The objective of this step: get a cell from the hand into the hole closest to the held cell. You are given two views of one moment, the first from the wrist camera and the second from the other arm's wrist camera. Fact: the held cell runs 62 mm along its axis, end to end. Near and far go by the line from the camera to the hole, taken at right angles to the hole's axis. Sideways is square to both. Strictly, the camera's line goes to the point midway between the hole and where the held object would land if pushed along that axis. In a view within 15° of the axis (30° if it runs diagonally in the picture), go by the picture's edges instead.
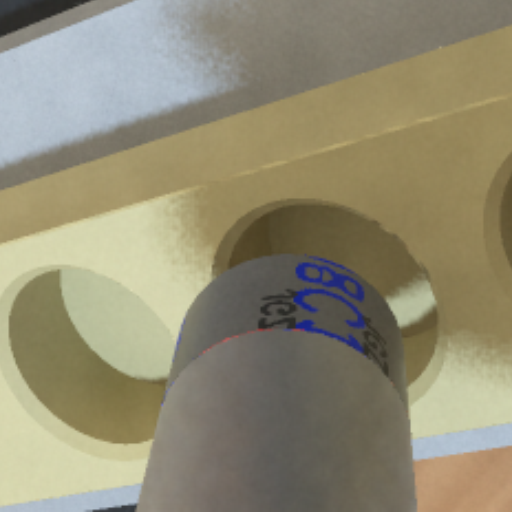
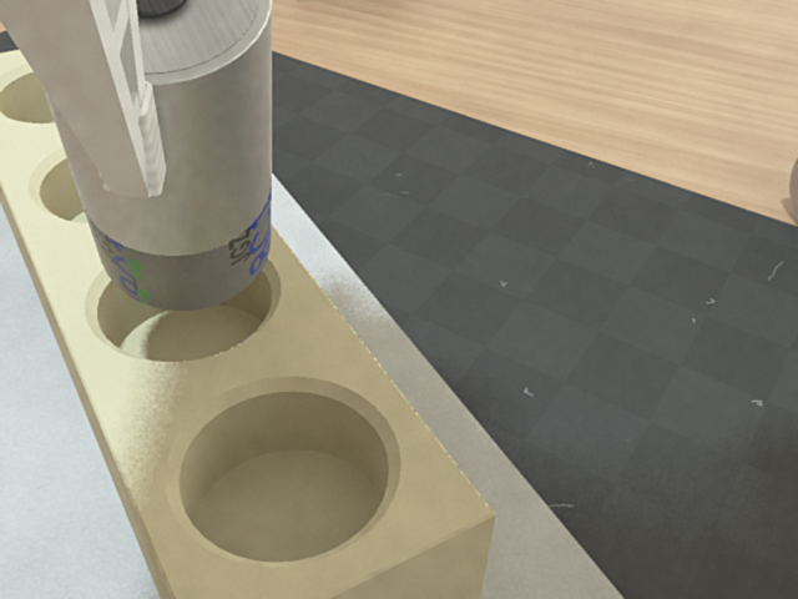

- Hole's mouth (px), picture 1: [325, 311]
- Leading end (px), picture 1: [290, 355]
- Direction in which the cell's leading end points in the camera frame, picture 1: [0.01, -0.26, 0.97]
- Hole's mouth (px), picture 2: [184, 292]
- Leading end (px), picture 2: [185, 236]
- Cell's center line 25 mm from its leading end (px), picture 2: [173, 157]
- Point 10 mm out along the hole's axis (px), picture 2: [177, 255]
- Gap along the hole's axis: 15 mm
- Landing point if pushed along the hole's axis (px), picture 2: [195, 293]
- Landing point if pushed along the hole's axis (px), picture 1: [325, 299]
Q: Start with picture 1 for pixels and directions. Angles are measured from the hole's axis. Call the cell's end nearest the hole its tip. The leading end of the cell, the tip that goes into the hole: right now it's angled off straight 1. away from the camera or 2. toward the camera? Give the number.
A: 1
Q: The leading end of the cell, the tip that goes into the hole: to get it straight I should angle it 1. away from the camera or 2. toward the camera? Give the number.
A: 2
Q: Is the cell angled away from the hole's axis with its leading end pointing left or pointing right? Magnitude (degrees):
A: 15° left
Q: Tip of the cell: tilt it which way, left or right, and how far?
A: 15° to the right
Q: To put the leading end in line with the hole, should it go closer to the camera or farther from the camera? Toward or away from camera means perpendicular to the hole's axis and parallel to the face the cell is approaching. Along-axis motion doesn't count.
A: Farther
